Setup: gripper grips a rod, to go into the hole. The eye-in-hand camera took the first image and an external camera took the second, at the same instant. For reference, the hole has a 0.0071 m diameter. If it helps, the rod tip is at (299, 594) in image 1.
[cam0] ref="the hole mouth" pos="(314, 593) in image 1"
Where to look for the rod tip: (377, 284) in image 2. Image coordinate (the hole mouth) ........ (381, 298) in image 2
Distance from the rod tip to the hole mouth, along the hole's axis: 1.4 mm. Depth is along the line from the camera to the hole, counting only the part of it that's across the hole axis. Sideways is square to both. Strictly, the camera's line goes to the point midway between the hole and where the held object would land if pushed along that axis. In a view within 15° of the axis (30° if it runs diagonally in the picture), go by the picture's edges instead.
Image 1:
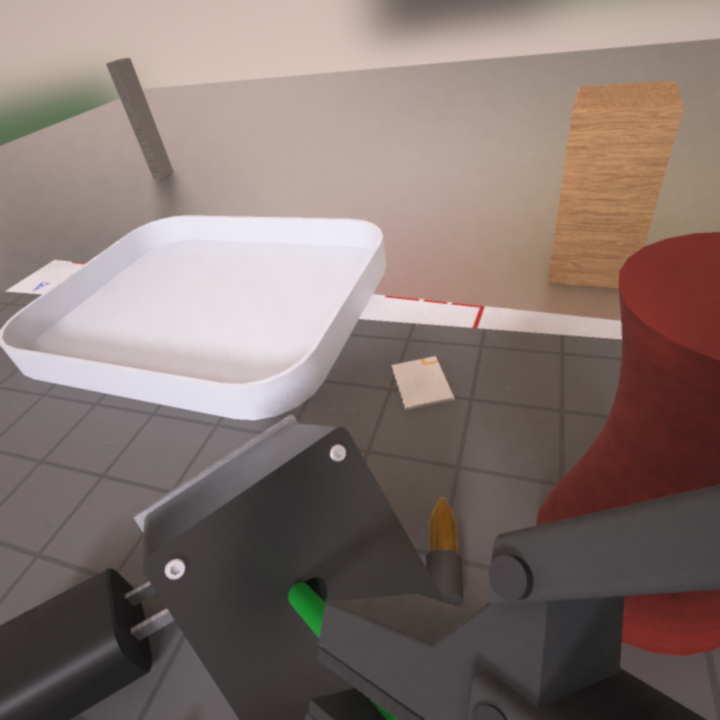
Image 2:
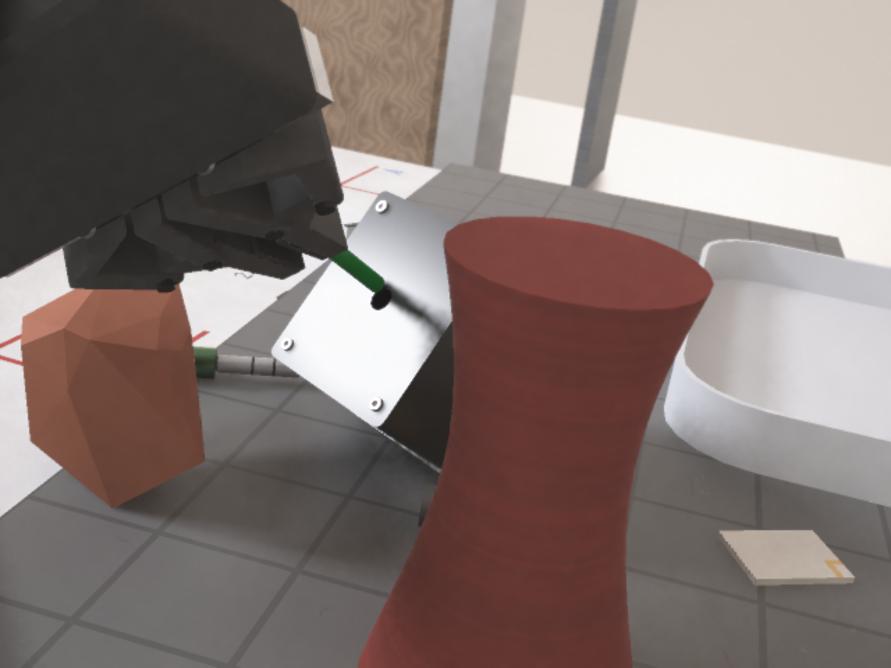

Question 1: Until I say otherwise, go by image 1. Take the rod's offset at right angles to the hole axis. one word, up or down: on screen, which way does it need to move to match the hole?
down
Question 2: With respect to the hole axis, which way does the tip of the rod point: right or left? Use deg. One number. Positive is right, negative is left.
-2
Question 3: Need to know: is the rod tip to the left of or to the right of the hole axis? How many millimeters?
4.2 mm left
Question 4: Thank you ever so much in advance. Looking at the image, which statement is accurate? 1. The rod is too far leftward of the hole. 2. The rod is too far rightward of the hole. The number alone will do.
1
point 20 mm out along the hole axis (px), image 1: (345, 627)
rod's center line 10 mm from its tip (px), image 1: (313, 610)
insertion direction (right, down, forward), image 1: [-0.39, 0.11, 0.91]
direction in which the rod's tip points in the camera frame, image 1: [-0.42, 0.10, 0.90]
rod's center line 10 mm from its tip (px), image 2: (358, 269)
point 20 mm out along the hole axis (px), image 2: (341, 266)
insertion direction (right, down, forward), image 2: [0.51, 0.43, 0.75]
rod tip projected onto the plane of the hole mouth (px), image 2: (380, 287)
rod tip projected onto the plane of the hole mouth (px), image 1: (297, 592)
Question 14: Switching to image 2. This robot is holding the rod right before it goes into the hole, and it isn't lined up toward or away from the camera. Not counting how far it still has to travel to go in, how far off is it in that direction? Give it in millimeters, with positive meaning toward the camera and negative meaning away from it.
-3.5 mm
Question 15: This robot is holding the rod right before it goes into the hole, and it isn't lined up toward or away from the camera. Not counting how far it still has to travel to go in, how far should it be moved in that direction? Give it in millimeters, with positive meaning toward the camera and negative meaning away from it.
+3.5 mm
